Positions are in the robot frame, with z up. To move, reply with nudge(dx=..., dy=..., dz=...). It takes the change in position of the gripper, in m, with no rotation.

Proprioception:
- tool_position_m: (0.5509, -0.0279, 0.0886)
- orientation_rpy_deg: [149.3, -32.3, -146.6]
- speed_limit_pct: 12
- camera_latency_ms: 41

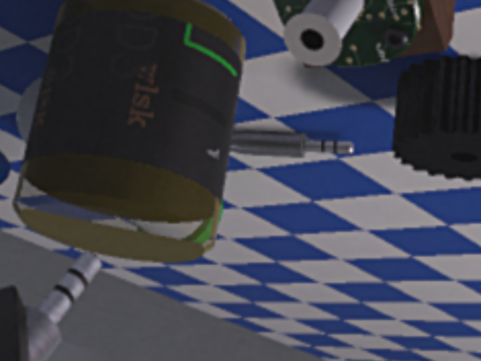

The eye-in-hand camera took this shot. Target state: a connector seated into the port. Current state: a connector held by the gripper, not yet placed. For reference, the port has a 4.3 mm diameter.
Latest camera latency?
41 ms
